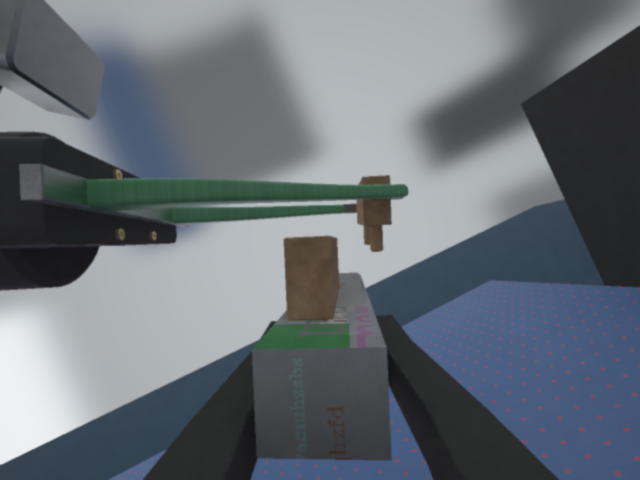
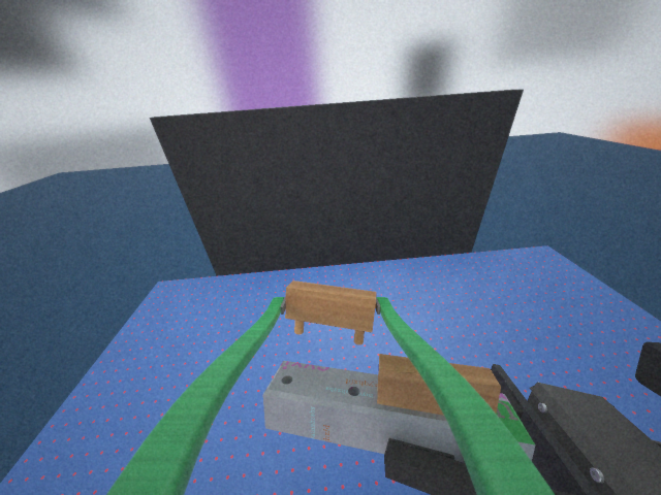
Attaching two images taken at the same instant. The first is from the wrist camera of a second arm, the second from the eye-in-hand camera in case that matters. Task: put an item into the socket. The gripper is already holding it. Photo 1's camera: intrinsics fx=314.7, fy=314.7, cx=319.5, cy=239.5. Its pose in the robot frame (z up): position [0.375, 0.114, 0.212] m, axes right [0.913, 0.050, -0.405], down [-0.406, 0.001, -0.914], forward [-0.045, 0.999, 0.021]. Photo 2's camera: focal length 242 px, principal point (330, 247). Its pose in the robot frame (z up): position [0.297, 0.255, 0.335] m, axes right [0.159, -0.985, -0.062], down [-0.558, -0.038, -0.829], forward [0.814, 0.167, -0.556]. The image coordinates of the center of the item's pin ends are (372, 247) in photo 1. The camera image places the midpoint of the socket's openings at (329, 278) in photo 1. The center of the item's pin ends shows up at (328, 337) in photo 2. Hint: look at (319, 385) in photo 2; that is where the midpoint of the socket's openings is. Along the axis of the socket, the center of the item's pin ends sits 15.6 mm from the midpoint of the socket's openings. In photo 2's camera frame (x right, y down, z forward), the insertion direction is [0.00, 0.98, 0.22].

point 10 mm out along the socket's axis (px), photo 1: (328, 259)
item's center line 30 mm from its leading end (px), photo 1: (370, 189)
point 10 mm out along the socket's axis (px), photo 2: (319, 370)
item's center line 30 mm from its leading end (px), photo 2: (331, 294)
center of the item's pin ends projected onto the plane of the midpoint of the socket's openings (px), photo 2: (328, 358)
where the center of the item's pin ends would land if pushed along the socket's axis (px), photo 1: (373, 277)
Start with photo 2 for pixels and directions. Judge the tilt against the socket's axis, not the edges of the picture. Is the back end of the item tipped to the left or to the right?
right
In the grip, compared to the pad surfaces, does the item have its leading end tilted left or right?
left
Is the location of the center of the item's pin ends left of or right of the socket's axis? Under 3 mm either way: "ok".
right
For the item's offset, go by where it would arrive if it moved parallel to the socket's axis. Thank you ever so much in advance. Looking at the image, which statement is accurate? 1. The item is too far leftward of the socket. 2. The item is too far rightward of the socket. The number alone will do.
2
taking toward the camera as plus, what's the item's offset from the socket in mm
-22.4 mm
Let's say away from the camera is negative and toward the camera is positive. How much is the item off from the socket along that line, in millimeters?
-22.4 mm
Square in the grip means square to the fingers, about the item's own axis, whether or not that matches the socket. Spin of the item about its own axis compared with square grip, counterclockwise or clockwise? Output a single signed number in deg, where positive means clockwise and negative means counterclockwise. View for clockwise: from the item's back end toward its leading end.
11
